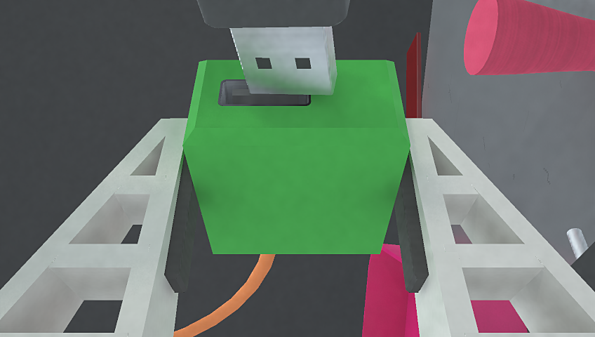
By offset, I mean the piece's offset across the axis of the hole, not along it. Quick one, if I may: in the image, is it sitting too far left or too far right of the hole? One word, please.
right
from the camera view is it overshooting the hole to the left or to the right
to the right
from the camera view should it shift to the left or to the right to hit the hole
to the left
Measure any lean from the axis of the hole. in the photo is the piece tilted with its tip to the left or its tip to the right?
right
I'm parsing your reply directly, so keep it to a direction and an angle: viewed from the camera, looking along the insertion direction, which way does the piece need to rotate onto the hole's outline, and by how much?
counterclockwise 11°
